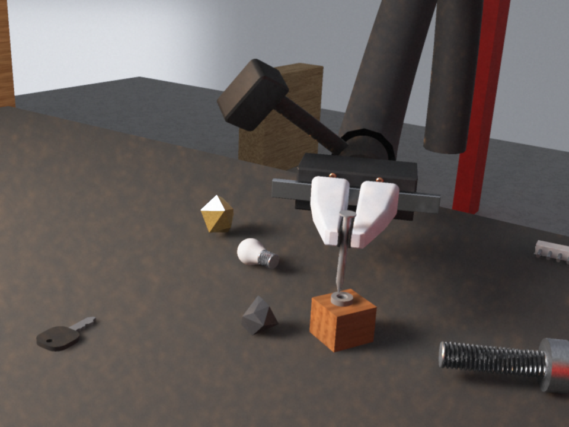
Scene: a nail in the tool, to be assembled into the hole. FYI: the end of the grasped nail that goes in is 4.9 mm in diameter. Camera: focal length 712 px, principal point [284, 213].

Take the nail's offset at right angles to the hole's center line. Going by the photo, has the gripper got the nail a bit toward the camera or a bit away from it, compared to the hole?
A bit away from the camera, 4.6 mm.

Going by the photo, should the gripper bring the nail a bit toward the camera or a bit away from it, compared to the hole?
A bit toward the camera, 4.6 mm.

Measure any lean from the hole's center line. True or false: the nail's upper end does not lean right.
false

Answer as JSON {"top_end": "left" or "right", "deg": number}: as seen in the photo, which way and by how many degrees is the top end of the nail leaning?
{"top_end": "right", "deg": 1.7}

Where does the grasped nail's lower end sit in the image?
[338, 292]

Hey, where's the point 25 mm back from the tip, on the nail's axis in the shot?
[342, 256]

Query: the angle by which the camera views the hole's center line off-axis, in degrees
63.7

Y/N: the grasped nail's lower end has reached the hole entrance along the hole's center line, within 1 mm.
Yes

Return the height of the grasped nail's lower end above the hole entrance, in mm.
0.2

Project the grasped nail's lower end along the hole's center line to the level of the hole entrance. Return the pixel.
[338, 292]
